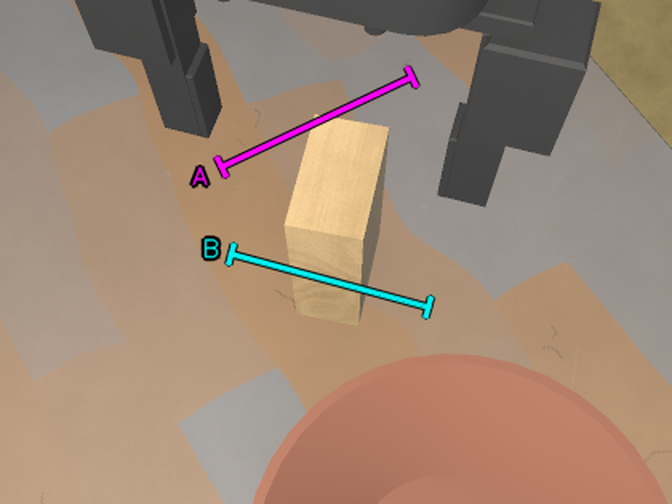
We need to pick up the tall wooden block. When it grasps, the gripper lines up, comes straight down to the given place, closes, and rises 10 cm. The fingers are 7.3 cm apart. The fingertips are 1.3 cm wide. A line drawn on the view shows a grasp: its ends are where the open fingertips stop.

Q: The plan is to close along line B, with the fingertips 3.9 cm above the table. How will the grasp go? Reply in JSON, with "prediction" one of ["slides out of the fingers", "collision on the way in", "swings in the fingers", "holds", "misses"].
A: {"prediction": "holds"}
